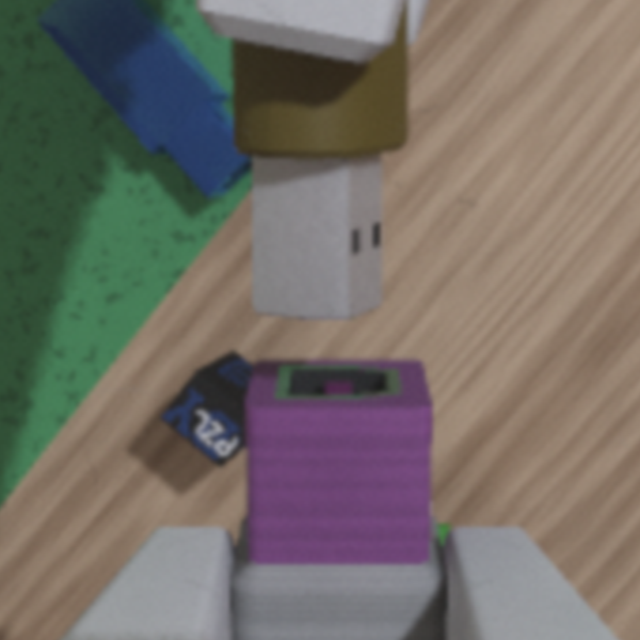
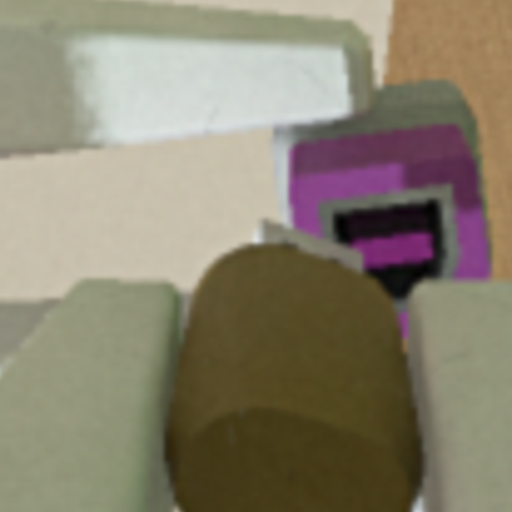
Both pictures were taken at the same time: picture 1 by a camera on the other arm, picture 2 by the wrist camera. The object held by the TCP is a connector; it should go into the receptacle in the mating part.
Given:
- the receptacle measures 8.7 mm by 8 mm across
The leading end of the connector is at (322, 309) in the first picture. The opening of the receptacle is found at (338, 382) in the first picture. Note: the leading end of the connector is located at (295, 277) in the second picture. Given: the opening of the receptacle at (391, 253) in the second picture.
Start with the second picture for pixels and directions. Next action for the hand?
Twist the connector 27 degrees counterclockwise, as seen from its rear end. Move the connector 8 mm right and 1 mm to the far side. Then guide it straight in.
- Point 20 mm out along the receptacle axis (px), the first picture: (338, 137)
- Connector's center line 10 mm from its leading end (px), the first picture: (322, 177)
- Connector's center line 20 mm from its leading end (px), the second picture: (294, 363)
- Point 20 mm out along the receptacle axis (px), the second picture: (406, 329)
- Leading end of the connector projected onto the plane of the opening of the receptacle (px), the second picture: (295, 250)
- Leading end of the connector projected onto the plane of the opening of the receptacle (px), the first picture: (322, 407)

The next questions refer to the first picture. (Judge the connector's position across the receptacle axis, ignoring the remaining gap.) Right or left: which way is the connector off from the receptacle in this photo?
It's off to the left.

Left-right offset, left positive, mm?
1 mm
